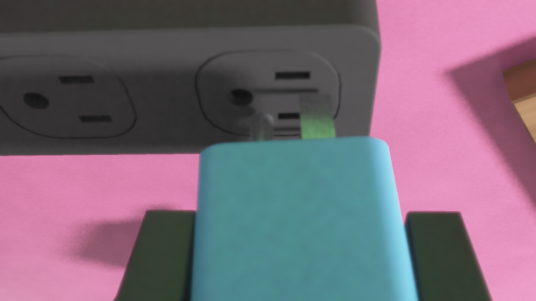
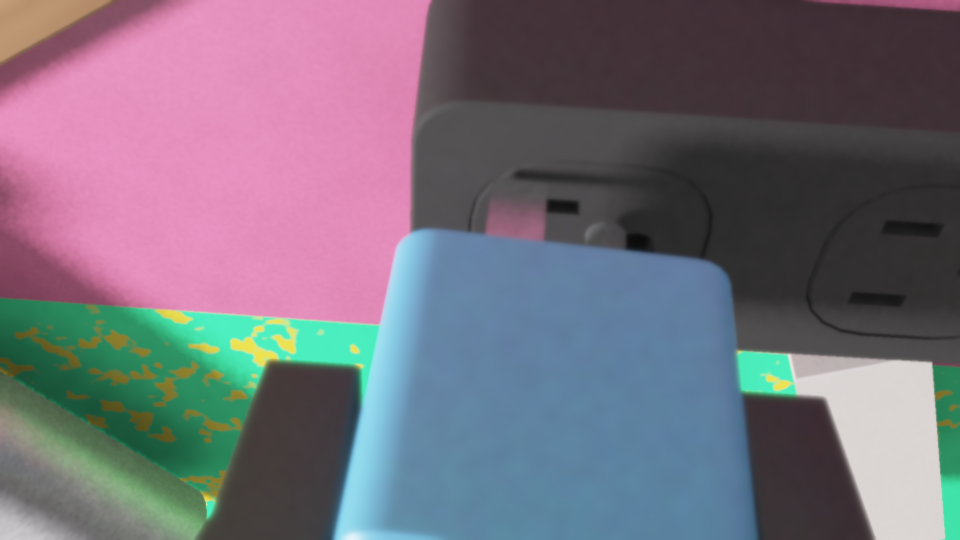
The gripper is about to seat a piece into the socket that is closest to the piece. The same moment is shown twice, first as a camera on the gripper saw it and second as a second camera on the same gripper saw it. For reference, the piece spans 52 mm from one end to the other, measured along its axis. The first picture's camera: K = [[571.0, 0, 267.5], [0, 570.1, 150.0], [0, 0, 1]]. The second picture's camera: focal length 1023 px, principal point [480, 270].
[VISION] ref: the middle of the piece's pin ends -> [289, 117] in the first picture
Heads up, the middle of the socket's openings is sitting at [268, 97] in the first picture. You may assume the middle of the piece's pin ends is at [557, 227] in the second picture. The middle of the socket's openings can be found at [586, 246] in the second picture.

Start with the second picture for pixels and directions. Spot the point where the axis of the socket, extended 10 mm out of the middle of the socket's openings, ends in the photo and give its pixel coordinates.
[590, 306]
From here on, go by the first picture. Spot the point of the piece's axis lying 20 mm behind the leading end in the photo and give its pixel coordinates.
[294, 198]
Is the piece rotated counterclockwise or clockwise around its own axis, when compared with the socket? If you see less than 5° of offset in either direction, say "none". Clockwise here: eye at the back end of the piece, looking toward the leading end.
none
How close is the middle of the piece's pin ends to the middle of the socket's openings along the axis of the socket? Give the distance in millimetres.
1.7 mm
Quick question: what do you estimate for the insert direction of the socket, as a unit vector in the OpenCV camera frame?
[0.03, -0.81, 0.58]
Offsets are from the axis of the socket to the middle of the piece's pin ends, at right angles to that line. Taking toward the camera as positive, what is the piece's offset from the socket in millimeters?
-4.2 mm
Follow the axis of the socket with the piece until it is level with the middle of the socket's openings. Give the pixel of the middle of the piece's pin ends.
[289, 110]
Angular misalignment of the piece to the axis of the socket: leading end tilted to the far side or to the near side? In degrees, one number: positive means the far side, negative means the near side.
0
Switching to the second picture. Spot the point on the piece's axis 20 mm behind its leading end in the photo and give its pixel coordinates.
[549, 356]
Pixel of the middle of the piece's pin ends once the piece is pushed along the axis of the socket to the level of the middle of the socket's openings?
[556, 217]
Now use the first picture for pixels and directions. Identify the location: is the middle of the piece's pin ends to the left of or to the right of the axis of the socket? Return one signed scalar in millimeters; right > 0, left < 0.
+4.5
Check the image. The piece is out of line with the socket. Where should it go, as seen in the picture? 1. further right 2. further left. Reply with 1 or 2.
2
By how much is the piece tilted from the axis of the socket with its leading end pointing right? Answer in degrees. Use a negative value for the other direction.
-3
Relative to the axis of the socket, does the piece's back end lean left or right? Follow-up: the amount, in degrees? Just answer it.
3° right
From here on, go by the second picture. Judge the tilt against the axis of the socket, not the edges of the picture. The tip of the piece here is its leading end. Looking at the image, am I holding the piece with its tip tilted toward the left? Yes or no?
No
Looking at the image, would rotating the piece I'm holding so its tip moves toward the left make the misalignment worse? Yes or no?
No
